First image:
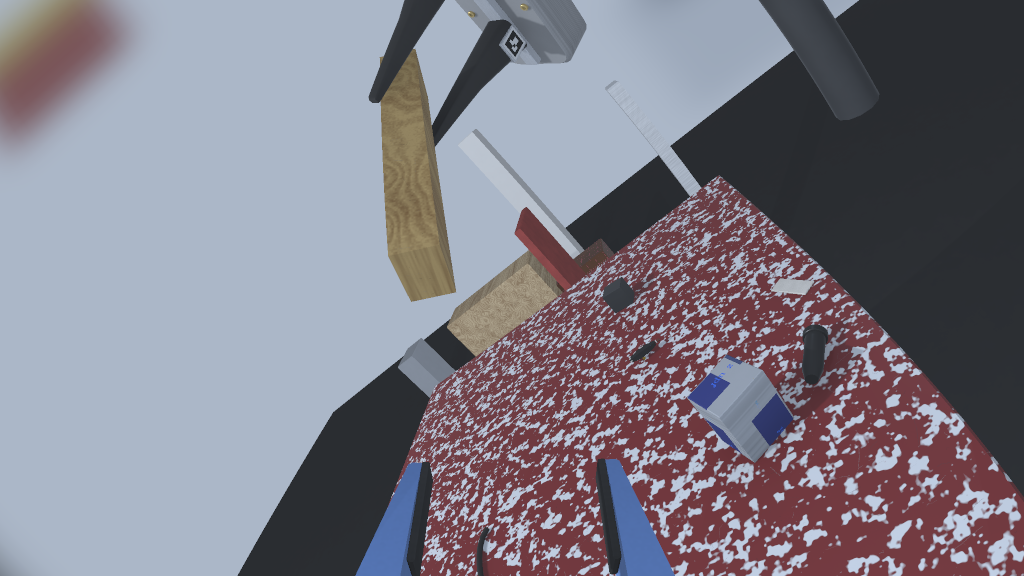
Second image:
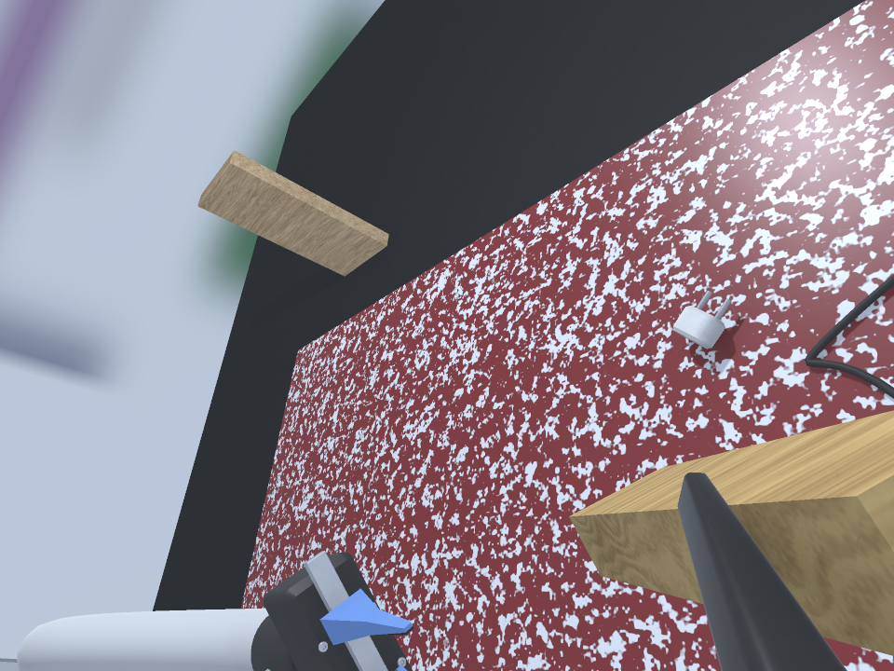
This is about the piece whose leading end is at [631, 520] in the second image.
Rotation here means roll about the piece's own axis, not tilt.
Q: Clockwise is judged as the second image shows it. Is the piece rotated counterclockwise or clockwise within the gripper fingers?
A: counterclockwise

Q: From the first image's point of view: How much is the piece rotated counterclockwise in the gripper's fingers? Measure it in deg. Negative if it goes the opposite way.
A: -26.8

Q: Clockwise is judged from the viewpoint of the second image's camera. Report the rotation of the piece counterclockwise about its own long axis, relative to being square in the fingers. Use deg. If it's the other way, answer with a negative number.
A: 26.8

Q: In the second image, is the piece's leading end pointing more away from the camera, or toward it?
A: away

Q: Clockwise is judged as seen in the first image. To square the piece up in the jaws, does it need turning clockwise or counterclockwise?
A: counterclockwise
